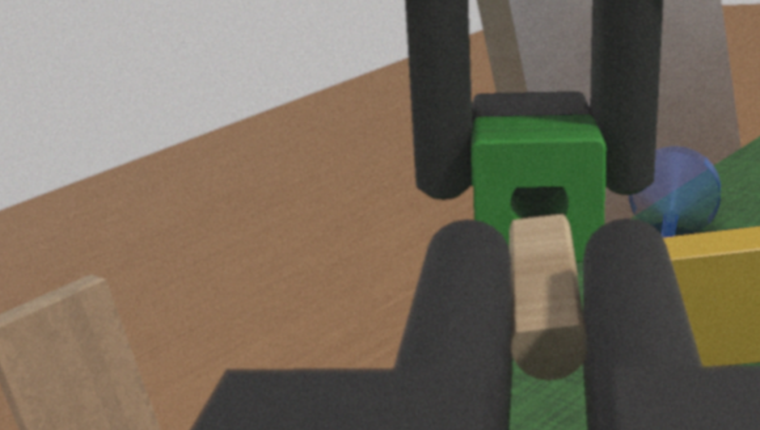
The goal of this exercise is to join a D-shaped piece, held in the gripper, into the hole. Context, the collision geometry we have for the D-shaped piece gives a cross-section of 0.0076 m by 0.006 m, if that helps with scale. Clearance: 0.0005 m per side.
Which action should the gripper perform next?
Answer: Roll the D-shaped piece 6° clockwise, as seen from its tail end. Move the D-shaped piece 1 mm to the right and 4 mm further from the camera. Then push it straight in.
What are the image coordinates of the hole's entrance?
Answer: (539, 203)
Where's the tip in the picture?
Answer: (540, 233)
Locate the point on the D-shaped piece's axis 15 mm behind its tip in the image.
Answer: (544, 287)
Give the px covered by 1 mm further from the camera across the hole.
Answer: 6.4
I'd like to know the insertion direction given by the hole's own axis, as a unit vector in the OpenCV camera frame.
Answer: [-0.07, -0.32, 0.95]
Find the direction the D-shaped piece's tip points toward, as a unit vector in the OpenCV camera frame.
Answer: [-0.04, -0.35, 0.94]
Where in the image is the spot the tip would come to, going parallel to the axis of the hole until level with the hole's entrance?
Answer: (531, 178)
